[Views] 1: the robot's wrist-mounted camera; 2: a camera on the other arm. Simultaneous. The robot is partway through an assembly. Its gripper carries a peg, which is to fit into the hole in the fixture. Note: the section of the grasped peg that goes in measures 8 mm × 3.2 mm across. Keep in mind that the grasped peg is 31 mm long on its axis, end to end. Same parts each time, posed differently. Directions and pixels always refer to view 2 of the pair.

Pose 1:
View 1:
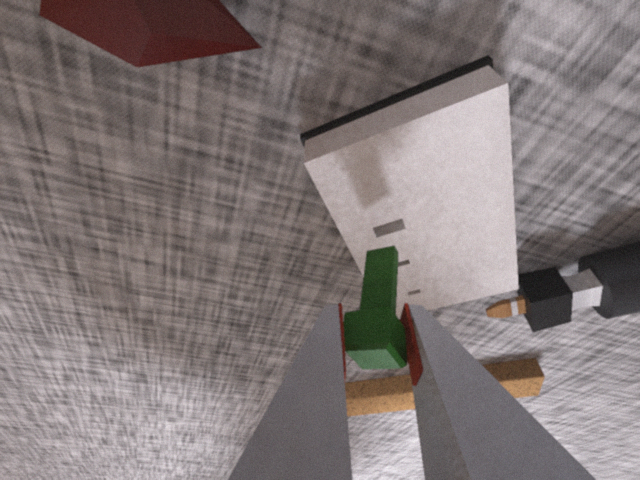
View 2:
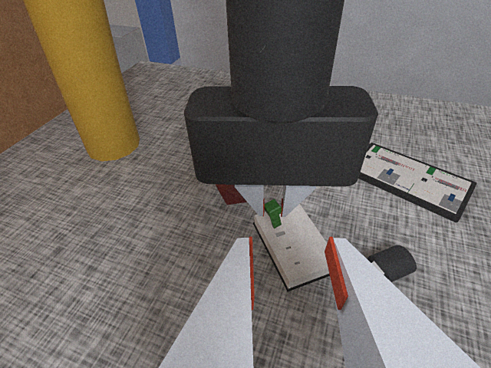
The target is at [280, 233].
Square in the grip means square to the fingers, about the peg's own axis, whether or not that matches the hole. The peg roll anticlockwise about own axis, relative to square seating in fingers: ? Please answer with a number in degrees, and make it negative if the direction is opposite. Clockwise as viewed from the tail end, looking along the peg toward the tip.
29
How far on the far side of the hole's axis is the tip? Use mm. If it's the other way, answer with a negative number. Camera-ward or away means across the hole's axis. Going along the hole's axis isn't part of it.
0.7
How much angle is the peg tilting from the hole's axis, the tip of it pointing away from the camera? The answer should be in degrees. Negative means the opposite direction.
6

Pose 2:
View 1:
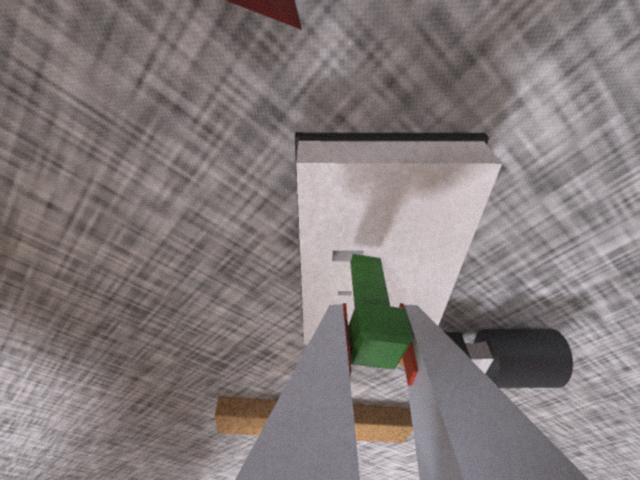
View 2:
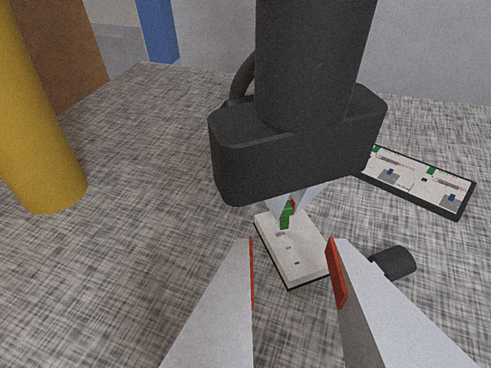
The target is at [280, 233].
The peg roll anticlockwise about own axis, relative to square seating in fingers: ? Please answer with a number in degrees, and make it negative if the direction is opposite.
-10
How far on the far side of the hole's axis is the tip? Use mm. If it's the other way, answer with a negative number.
4.0
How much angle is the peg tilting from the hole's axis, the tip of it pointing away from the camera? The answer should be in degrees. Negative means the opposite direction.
-3

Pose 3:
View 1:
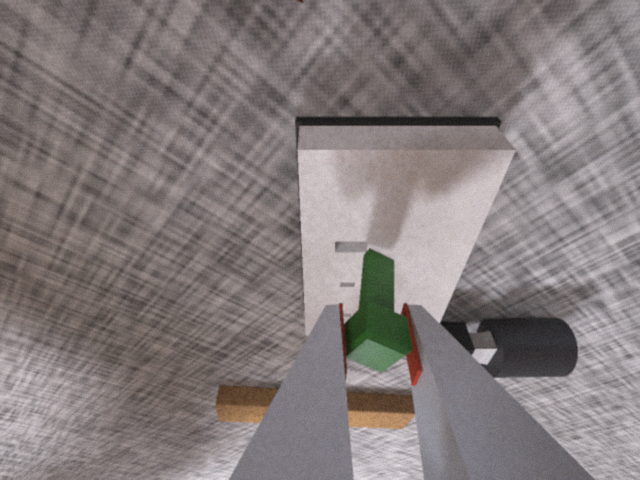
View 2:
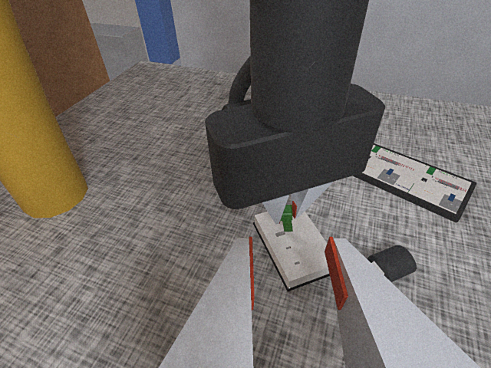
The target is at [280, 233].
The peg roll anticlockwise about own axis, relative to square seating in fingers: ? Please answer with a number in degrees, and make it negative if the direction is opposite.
-26
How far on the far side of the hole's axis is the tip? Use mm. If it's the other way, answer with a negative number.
2.9
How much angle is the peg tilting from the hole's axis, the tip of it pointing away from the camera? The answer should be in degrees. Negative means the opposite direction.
3

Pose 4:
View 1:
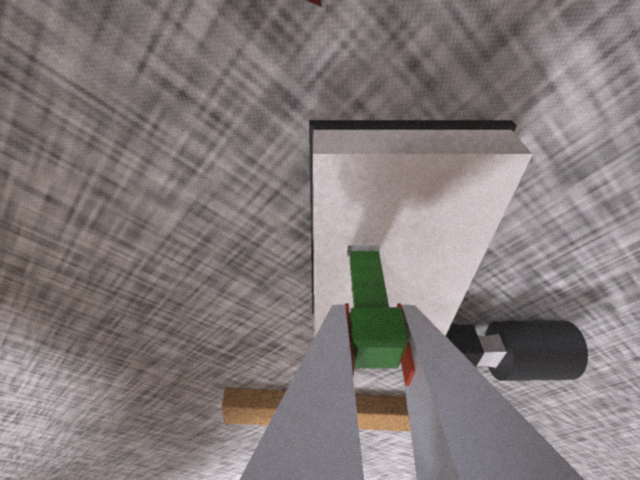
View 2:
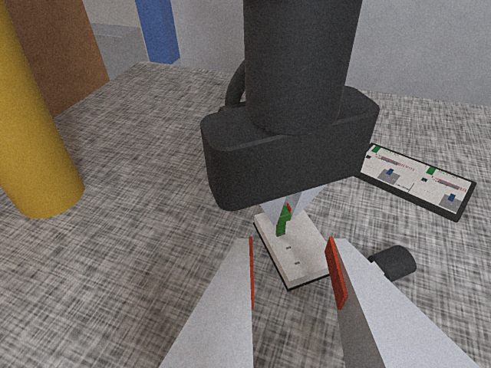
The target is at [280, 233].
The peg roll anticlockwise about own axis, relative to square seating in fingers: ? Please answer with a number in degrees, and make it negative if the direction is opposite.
0
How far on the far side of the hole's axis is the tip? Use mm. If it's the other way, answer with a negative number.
0.0
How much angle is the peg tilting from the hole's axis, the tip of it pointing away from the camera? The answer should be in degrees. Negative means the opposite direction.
0

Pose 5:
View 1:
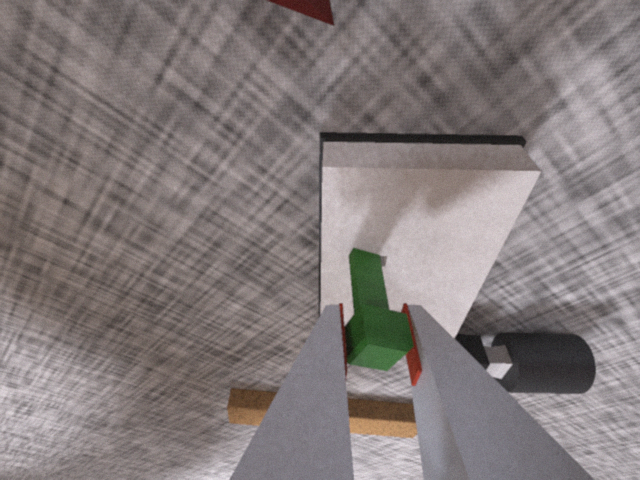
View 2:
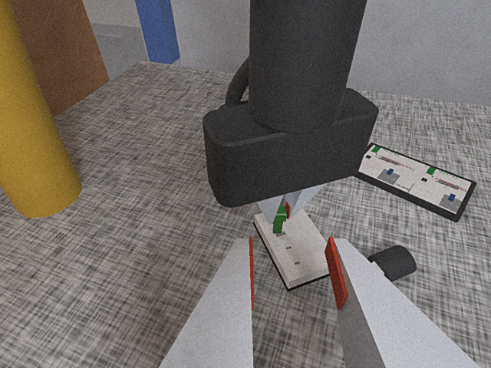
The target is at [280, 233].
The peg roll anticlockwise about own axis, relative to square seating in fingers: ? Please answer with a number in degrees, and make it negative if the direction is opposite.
-20
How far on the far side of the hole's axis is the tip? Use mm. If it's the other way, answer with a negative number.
1.5
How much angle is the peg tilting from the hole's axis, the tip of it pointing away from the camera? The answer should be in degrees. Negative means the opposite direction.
-1

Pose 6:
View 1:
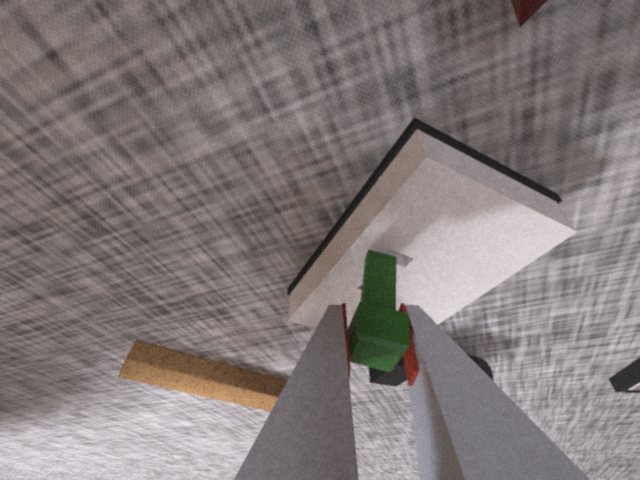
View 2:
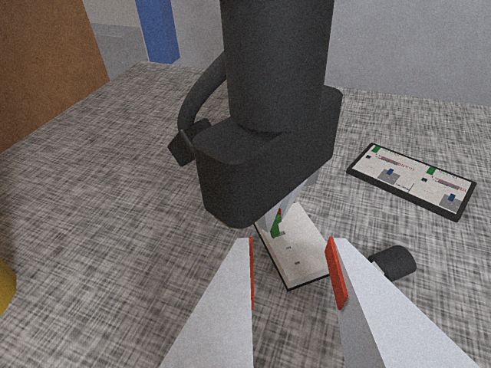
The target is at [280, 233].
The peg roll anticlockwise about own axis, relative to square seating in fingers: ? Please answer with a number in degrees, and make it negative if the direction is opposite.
-10
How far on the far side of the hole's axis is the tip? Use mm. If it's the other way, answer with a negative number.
-2.9
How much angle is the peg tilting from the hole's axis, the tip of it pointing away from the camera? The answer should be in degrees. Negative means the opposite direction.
5
